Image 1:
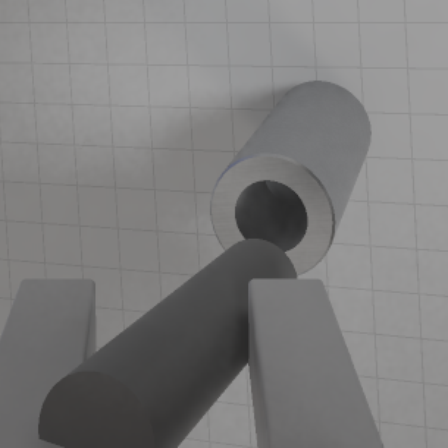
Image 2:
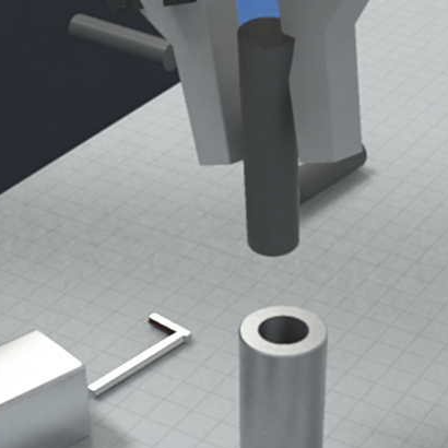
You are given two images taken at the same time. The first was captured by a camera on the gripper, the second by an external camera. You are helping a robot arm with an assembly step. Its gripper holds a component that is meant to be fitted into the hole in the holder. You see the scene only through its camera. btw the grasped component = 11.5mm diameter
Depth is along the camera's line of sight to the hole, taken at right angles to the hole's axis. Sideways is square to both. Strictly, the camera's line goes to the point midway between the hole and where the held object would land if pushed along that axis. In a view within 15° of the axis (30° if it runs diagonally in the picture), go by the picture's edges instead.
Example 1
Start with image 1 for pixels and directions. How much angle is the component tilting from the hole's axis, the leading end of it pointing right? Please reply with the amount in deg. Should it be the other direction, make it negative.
7
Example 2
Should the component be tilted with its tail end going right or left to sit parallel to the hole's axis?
Right
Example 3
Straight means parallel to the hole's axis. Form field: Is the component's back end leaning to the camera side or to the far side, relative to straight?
The back end leans 6° to the camera side.
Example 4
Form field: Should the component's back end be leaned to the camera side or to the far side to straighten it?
The back end should be leaned 6° to the far side.
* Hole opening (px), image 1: x=270, y=216
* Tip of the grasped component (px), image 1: x=257, y=281
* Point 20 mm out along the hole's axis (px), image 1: x=240, y=270
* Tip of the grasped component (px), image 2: x=273, y=239
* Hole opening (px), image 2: x=283, y=329
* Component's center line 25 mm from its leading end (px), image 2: x=270, y=145
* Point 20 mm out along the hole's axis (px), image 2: x=284, y=254
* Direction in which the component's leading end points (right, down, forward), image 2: [0.02, 0.69, 0.73]
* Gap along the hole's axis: 23 mm
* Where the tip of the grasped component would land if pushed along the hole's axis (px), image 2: x=272, y=325
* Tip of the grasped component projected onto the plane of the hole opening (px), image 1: x=290, y=219
